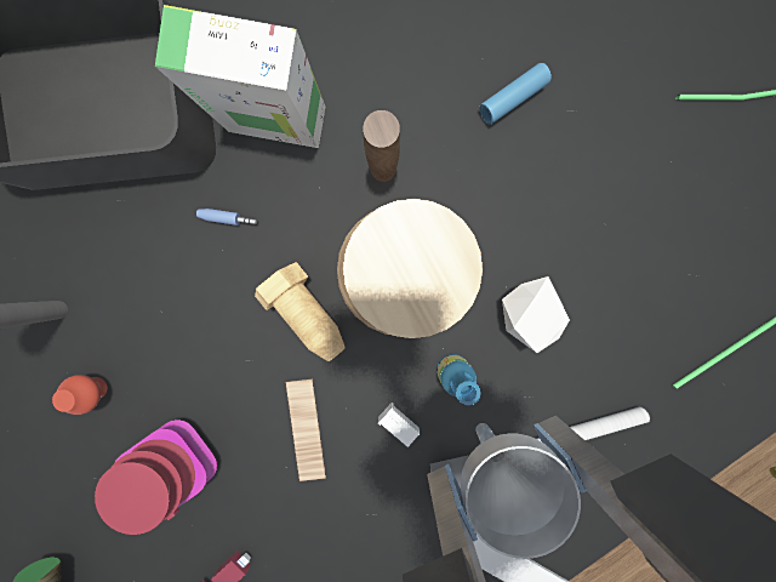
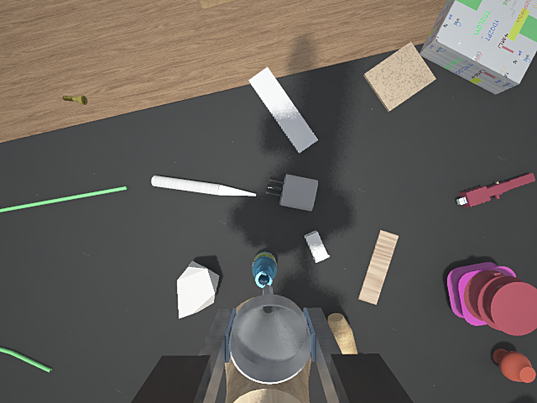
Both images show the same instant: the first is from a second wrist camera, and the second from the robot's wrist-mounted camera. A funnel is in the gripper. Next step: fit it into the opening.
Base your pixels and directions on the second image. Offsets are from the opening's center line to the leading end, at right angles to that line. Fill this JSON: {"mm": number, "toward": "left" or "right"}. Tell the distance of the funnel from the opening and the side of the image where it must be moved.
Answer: {"mm": 3, "toward": "left"}
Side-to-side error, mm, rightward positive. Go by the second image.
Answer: 3 mm
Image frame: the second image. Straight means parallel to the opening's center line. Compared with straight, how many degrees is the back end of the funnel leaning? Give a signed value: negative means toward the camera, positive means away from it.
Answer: +2.6°
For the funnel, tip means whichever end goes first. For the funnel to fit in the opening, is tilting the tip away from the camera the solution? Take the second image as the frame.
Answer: Yes
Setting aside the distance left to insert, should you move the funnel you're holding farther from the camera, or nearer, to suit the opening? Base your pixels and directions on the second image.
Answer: Farther
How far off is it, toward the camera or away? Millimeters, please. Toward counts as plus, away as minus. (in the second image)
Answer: +6 mm
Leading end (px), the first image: (482, 429)
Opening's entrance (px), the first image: (468, 393)
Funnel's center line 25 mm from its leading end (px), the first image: (495, 453)
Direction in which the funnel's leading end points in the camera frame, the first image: [0.05, -0.01, 1.00]
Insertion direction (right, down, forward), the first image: [0.00, -0.04, 1.00]
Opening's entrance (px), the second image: (263, 279)
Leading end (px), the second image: (267, 289)
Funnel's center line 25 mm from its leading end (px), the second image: (268, 307)
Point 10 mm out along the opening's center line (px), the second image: (263, 283)
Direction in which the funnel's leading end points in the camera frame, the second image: [-0.02, -0.06, 1.00]
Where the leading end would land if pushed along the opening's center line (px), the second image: (267, 273)
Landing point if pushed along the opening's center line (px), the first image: (466, 403)
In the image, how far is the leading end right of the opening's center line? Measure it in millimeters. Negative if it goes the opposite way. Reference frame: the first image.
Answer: -1
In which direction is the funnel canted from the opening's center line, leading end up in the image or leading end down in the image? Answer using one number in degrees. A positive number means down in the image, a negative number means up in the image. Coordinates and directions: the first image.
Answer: 1.8
